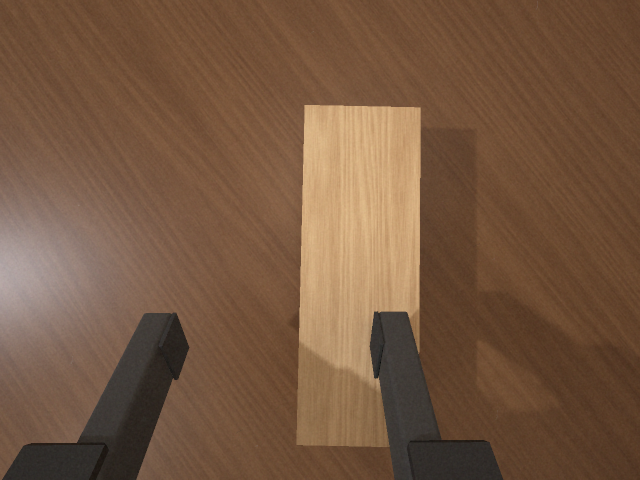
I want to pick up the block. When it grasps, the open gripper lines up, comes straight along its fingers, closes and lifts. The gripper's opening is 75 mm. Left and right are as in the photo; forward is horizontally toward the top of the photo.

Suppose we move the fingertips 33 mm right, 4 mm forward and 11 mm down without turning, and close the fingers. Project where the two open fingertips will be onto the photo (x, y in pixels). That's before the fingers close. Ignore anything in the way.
(271, 316) and (445, 314)

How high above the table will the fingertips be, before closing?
40 mm

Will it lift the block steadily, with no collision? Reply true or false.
true
